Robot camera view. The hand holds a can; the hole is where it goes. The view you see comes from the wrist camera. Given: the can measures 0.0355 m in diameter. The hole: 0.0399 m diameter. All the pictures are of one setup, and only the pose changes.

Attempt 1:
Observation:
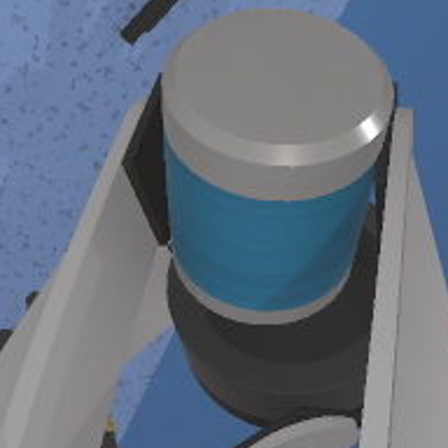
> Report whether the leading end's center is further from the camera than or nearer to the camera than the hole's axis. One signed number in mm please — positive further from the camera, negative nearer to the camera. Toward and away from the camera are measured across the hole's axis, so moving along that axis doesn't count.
+1.4

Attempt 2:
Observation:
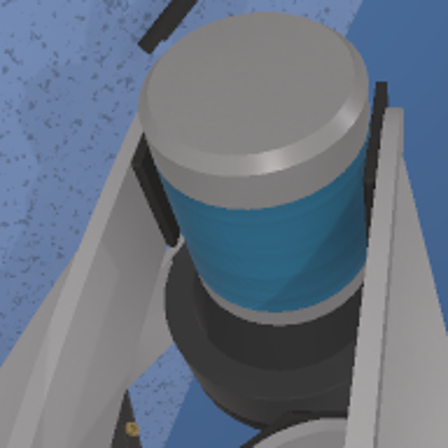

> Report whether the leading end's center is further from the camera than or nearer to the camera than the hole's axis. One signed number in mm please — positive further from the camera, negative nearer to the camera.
+0.3

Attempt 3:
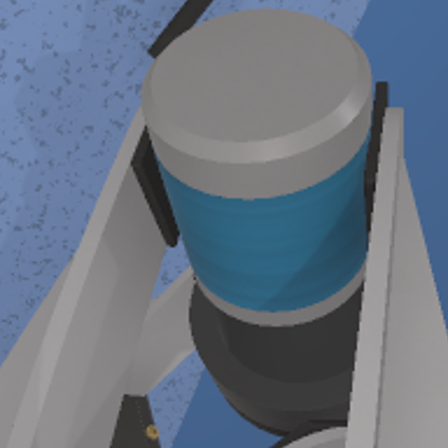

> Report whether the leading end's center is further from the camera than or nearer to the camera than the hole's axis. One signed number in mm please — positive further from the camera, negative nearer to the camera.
-1.8

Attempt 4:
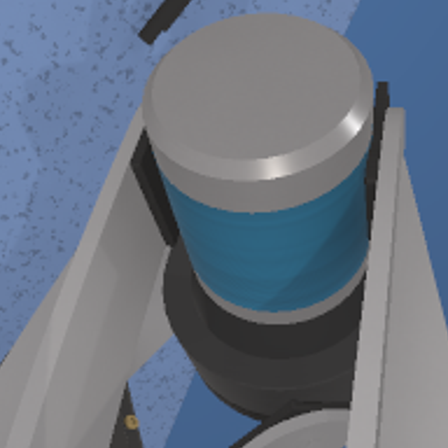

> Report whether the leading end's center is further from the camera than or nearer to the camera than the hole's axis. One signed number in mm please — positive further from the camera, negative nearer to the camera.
+0.9

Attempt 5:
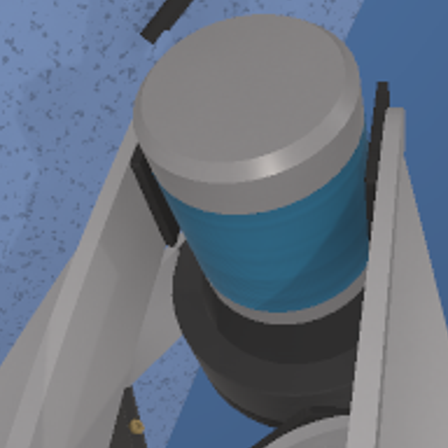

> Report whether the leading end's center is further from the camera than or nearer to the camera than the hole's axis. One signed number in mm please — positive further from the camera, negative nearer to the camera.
+3.6

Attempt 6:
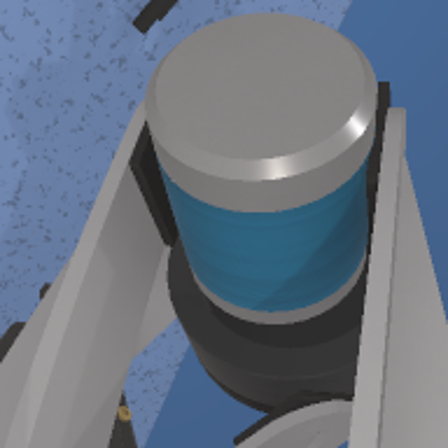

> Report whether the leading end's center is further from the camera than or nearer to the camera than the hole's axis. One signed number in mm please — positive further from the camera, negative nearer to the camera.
+1.1

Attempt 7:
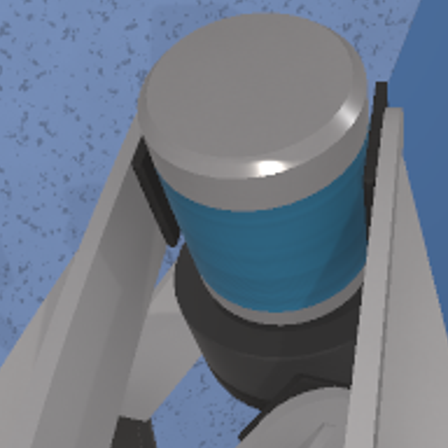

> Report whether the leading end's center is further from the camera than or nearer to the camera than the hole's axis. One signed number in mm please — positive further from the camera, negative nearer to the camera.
-3.0

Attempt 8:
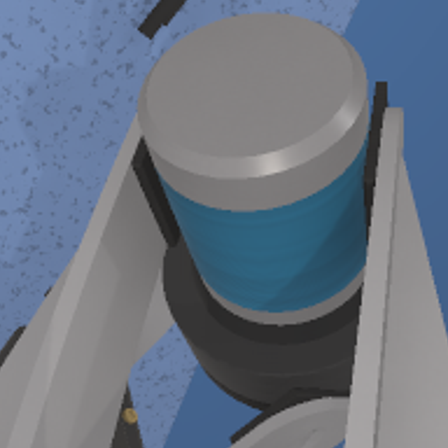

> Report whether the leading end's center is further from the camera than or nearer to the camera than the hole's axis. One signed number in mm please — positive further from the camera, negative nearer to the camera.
0.0
